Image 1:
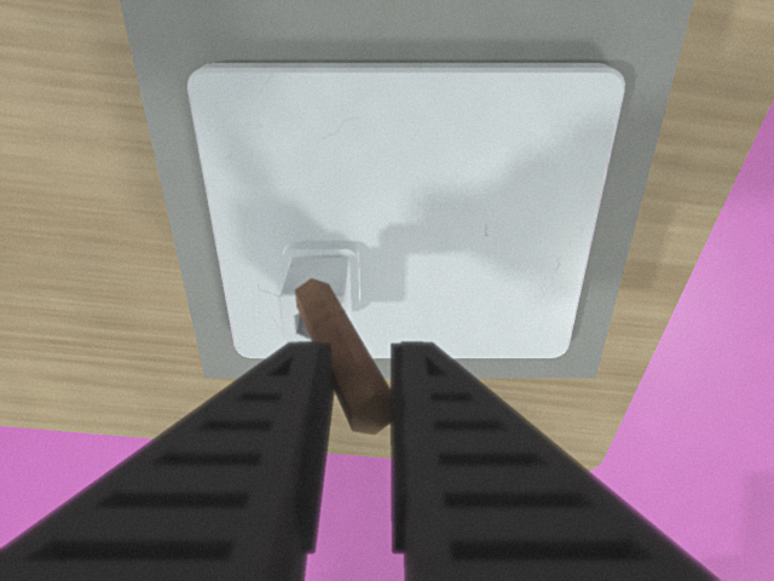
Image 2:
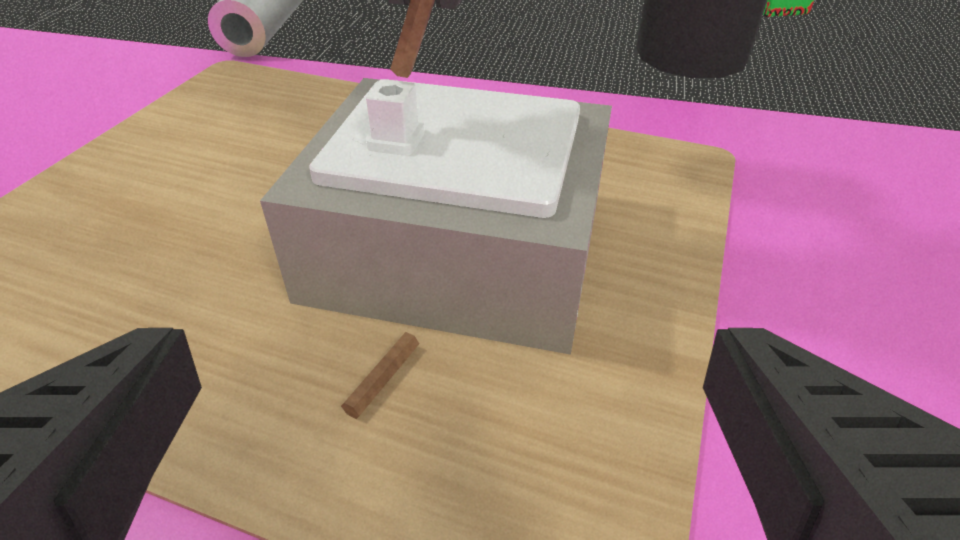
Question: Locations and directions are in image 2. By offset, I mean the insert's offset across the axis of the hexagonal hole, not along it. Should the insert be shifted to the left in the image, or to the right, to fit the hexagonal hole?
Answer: It should be shifted to the left.
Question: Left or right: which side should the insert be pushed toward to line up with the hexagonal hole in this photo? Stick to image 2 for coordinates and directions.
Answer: left
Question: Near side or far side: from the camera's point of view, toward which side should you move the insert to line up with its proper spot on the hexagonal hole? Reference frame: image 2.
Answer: Near side
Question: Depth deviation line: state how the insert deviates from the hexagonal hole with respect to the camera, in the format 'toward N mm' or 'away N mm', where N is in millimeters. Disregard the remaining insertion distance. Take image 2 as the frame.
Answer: away 8.0 mm
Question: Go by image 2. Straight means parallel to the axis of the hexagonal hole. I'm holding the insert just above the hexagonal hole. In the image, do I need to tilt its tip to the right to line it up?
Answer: Yes
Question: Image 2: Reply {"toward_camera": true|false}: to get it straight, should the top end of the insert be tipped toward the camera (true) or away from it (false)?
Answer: {"toward_camera": false}
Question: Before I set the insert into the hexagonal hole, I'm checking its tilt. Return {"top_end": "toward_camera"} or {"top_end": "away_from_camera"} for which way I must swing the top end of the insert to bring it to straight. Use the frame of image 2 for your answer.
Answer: {"top_end": "away_from_camera"}
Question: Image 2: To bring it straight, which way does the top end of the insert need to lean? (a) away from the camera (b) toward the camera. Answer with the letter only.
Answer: a
